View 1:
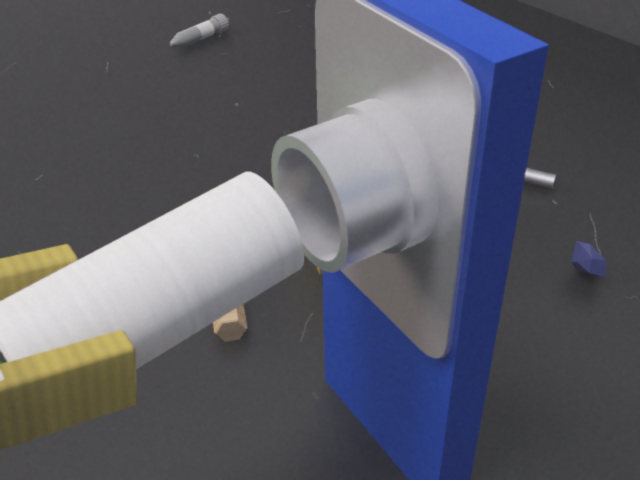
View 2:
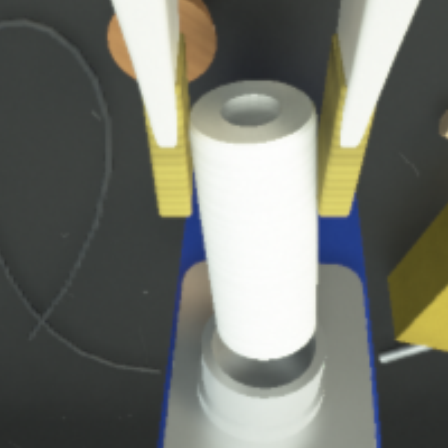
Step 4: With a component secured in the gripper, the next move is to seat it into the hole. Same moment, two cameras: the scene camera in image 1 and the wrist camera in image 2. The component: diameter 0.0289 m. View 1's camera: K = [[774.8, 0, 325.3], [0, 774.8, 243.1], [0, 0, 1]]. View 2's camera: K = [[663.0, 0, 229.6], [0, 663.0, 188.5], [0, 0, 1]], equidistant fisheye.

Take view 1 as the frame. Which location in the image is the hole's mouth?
(307, 205)
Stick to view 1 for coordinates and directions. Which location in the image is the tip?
(270, 222)
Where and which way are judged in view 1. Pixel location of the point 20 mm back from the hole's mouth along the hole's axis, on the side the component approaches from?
(240, 231)
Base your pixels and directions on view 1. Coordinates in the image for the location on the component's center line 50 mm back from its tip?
(96, 321)
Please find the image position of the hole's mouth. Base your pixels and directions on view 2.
(264, 343)
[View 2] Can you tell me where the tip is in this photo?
(266, 319)
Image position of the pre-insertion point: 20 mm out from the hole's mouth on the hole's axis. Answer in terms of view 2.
(266, 304)
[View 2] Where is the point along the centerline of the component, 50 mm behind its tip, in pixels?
(256, 184)
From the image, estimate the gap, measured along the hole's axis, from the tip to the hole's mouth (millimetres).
11.2 mm
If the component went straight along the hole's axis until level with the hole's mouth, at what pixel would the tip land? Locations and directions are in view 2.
(264, 340)
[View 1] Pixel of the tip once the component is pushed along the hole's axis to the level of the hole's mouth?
(307, 207)
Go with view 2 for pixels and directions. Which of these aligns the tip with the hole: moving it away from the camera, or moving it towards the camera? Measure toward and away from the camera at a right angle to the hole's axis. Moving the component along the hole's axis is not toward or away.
towards
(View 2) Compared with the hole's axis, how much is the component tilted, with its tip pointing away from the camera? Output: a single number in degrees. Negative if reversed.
-5.4
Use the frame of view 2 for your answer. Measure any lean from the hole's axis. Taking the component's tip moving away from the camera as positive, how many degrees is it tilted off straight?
-5.4°
